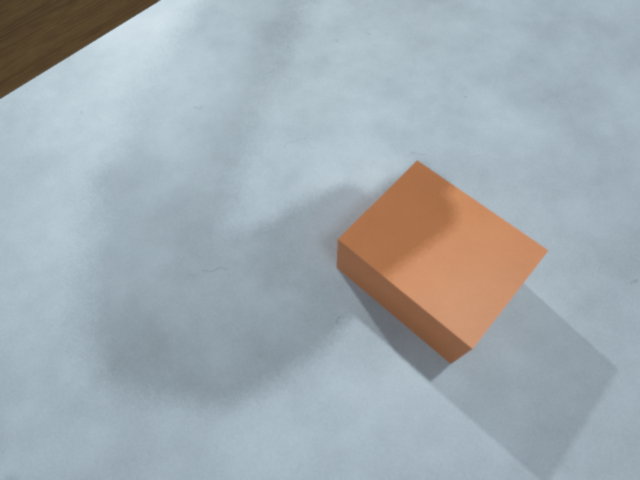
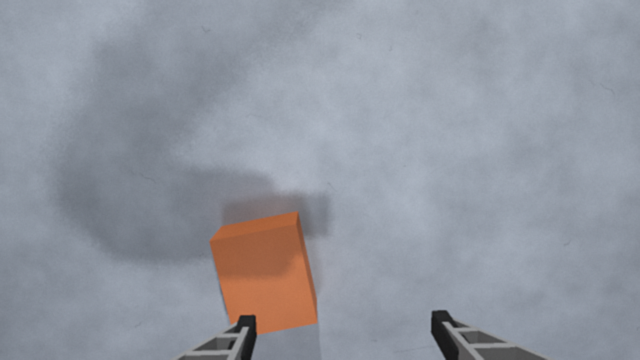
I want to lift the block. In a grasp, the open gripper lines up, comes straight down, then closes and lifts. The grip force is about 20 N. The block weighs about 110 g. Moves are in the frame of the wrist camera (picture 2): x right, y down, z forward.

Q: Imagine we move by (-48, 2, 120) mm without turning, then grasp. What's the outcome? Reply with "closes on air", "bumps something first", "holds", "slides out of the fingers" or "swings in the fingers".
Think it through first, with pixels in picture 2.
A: Open fingertips: (216, 260) and (309, 258)
Their height above the table: 10 mm
Way in: clear.
The fingers overlap it by 22 mm from their tips.
Width at the pads: 56 mm
Once gripped, the pads press on it about 10° from head-on.
Weight: about 110 g
Center of mass: (267, 272), 8 mm horizontally from the middle of where it's gripped
The pads can hold that.
Answer: holds

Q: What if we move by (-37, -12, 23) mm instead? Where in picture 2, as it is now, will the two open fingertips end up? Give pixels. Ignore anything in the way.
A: (179, 277) and (329, 273)

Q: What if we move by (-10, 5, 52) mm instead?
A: (253, 296) and (380, 293)
